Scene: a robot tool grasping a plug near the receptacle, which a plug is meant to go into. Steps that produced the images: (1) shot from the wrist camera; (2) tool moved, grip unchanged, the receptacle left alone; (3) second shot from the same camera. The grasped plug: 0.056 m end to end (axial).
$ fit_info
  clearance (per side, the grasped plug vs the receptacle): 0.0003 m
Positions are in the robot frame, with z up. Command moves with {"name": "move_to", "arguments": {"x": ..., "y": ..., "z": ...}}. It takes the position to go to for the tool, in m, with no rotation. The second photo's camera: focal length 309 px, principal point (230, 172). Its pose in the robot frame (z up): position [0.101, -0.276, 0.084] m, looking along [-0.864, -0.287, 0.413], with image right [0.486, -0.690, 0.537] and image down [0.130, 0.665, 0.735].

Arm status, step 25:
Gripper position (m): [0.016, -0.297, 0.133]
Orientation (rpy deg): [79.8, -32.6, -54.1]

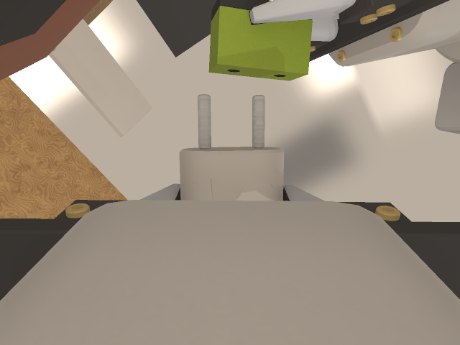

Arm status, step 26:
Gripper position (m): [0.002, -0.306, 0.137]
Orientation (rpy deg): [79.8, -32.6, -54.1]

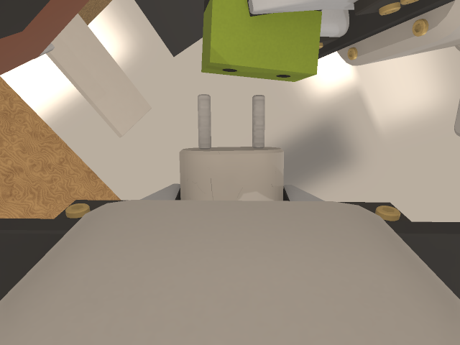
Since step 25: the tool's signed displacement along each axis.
[-0.014, -0.009, 0.004]

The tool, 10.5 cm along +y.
{"name": "move_to", "arguments": {"x": 0.002, "y": -0.201, "z": 0.137}}
